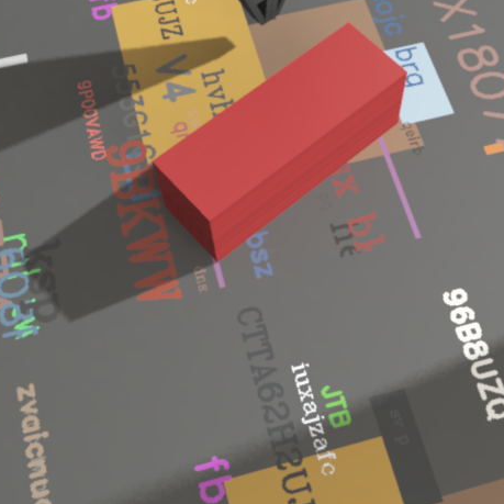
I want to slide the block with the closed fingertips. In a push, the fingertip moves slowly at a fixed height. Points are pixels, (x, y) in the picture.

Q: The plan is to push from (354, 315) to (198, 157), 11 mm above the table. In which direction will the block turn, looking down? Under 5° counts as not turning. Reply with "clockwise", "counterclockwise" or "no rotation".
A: clockwise
